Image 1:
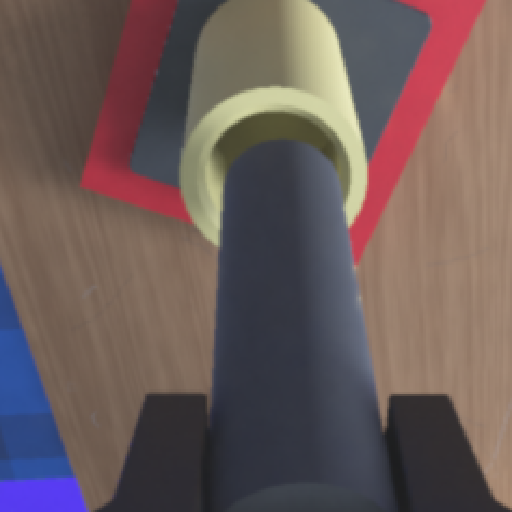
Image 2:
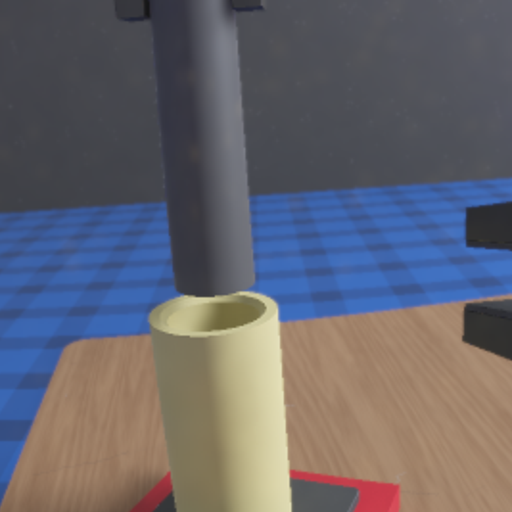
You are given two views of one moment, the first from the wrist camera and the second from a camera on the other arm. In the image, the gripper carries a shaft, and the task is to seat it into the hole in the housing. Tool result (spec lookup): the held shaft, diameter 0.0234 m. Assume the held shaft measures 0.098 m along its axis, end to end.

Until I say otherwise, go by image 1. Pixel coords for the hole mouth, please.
(273, 180)
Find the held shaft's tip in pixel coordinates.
(281, 196)
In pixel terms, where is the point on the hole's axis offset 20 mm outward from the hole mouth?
(276, 225)
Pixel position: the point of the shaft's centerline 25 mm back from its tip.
(285, 257)
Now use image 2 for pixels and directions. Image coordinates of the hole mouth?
(212, 311)
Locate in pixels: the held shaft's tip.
(214, 283)
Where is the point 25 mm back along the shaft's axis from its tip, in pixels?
(207, 199)
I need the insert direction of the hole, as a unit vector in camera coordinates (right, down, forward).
[0.06, 0.98, 0.20]
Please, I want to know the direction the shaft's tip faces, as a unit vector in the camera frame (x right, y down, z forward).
[0.07, 0.98, 0.19]
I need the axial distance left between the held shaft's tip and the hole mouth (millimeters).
8
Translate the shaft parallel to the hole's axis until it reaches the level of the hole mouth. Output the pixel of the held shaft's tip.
(217, 310)
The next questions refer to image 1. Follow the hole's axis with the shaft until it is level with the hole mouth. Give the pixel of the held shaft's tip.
(280, 178)
